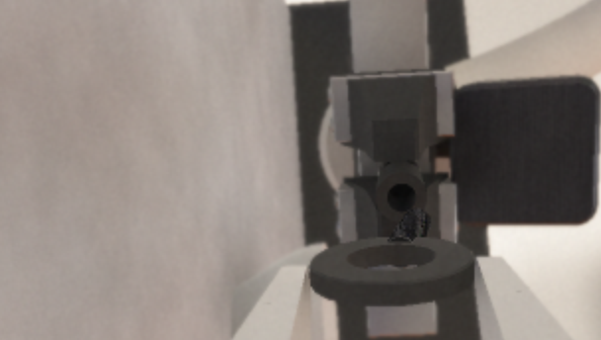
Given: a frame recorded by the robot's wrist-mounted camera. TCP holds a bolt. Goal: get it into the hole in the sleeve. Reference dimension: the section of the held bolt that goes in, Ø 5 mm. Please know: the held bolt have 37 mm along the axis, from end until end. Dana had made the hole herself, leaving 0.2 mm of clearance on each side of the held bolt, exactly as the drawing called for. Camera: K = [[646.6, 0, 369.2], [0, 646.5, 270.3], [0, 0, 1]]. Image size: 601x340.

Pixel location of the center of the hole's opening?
(401, 197)
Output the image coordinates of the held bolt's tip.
(417, 222)
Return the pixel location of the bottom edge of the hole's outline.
(401, 212)
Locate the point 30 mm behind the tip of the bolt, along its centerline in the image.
(386, 276)
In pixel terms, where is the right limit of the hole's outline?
(416, 197)
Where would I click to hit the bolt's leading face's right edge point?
(431, 222)
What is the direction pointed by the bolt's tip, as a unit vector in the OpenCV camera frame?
[0.20, -0.30, 0.93]
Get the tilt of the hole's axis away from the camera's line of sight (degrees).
11.8°
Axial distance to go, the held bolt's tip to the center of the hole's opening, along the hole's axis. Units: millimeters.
Can't tell exactly from nearly end-on: roughly 5 to 18 mm. A look from the side would help.
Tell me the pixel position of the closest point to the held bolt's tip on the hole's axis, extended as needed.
(402, 208)
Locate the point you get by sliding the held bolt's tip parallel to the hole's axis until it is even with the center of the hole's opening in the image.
(414, 210)
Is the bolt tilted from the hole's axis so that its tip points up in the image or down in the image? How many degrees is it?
Down, 0.2°
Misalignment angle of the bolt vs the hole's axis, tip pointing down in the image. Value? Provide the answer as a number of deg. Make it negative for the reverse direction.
+0.2
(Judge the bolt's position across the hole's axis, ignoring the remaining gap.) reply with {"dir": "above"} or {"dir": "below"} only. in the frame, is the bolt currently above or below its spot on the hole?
{"dir": "below"}
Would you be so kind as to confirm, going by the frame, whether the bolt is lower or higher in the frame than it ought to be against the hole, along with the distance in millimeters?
Lower, 2.3 mm
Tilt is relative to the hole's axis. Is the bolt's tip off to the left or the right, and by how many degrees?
The right, 10.1°
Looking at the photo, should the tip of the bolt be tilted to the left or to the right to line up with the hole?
To the left.
